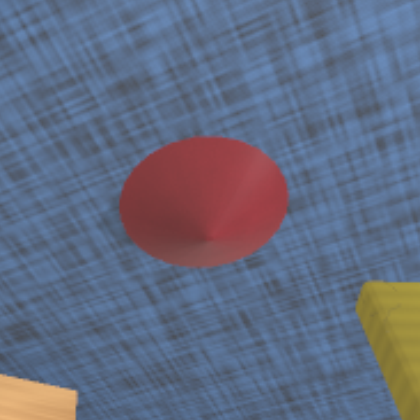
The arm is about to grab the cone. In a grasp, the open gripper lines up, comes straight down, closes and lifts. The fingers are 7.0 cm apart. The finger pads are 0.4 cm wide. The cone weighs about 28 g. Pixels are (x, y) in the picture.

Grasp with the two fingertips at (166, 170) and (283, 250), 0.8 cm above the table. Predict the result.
It slips out of the fingers as they lift.
